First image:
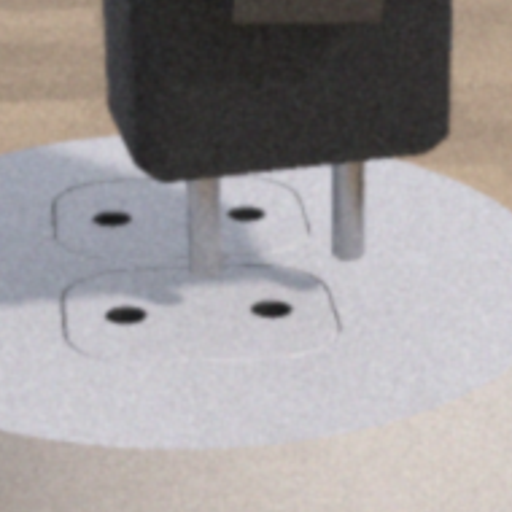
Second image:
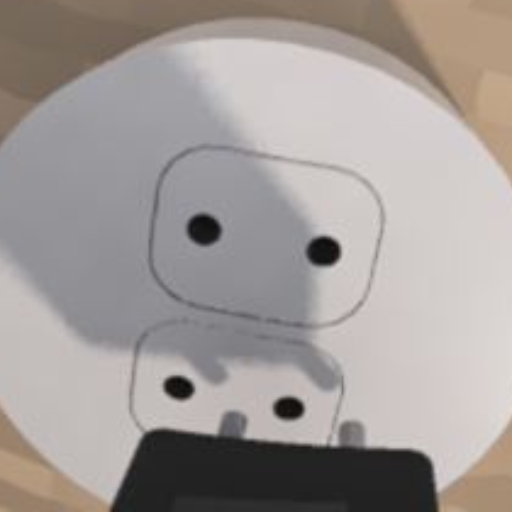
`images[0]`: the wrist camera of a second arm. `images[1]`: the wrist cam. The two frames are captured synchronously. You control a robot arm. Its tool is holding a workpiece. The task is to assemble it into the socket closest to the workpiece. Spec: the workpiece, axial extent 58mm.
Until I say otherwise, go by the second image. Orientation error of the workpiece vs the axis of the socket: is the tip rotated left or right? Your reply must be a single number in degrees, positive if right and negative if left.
+2
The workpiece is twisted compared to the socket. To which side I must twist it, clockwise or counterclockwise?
Clockwise
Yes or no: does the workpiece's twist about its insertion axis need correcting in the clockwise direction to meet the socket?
Yes
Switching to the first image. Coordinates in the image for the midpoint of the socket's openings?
(198, 312)
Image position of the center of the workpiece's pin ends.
(277, 264)
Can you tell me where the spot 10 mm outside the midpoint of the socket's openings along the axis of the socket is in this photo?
(198, 241)
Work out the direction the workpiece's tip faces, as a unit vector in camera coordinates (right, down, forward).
[0.03, 0.88, 0.47]
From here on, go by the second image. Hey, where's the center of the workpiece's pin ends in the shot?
(293, 424)
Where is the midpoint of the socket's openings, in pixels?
(233, 399)
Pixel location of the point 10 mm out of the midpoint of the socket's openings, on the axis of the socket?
(226, 432)
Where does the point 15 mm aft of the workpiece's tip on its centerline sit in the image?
(284, 483)
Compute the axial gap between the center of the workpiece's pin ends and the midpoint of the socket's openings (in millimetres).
6 mm
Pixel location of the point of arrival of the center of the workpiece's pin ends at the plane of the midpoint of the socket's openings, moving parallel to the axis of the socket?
(294, 404)
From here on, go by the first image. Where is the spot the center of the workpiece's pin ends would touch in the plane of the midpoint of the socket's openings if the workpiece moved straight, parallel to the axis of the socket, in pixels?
(276, 305)
